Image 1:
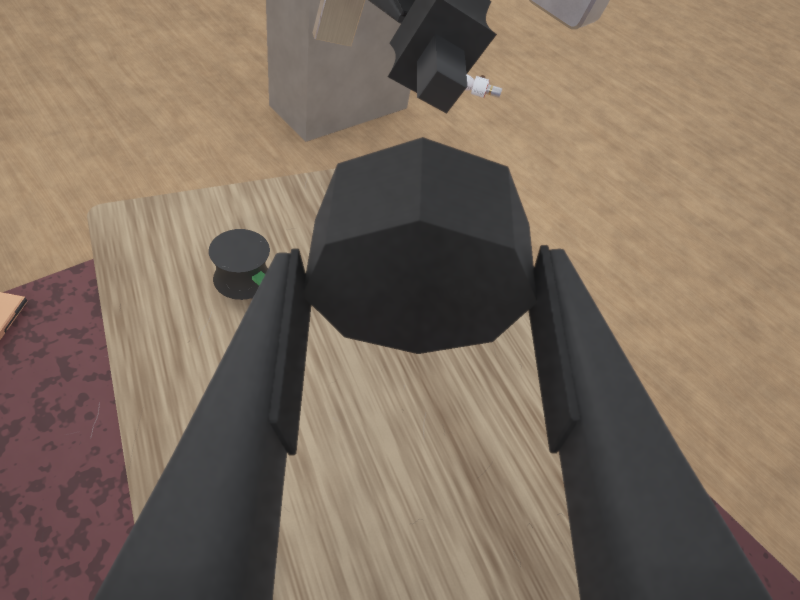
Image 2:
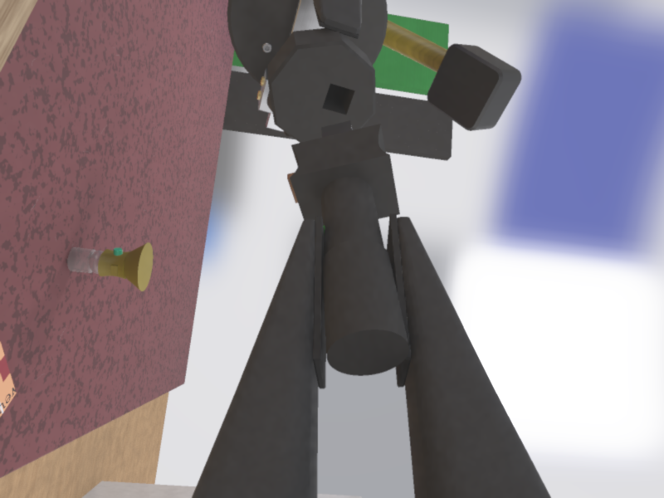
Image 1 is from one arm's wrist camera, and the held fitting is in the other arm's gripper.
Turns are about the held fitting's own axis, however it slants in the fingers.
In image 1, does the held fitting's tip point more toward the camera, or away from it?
Toward
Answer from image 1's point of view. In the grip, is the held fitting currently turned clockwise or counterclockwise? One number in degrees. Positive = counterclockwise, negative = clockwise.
-10.5
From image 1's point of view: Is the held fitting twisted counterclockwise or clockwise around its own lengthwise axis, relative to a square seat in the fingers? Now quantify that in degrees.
Clockwise, 10.5°
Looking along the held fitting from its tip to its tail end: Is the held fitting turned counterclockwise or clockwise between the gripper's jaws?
Clockwise
